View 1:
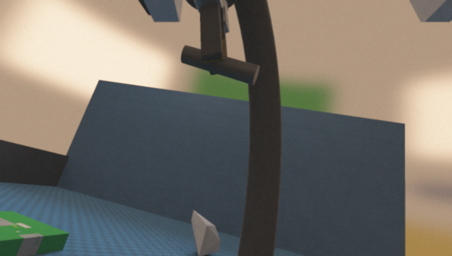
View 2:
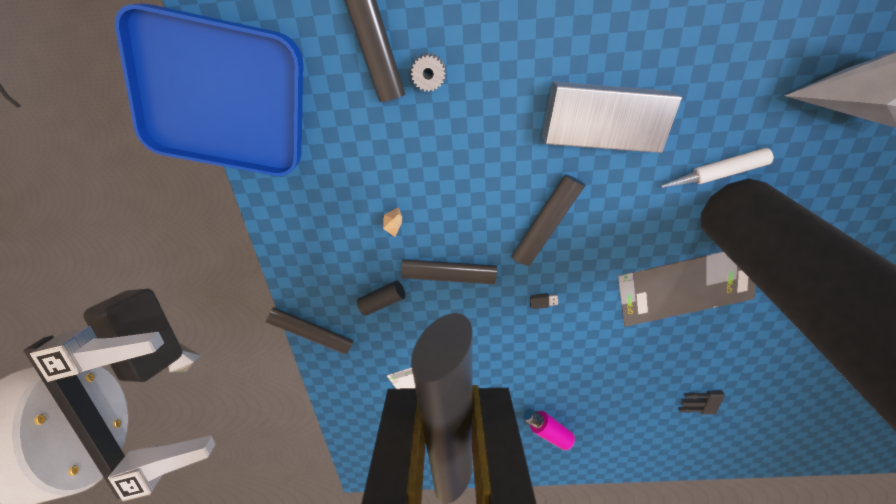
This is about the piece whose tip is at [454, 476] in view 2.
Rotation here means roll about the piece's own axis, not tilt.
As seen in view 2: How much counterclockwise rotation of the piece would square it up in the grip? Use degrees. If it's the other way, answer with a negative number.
28.8
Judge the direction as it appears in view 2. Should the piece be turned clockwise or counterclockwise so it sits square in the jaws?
Counterclockwise
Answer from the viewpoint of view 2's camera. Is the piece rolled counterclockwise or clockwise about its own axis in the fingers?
Clockwise
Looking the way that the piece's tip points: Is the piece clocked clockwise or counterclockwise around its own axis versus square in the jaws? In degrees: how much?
28.8° clockwise
